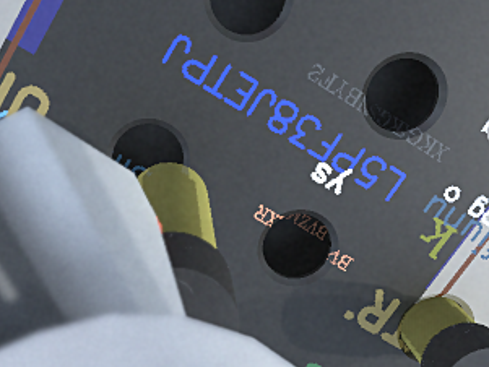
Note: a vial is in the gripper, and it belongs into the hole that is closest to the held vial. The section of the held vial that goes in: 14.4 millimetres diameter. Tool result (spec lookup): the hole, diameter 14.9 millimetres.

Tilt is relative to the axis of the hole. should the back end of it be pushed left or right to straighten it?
right
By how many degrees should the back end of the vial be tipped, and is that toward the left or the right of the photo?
2°, toward the right.
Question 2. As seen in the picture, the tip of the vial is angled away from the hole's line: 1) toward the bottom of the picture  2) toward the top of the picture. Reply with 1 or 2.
2
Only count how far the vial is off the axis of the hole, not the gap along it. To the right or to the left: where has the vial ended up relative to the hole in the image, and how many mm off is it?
To the right, 3.4 mm
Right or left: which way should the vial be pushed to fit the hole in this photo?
It should be pushed to the left.
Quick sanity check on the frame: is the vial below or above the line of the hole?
Below
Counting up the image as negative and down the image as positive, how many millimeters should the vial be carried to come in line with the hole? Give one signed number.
-2.8 mm
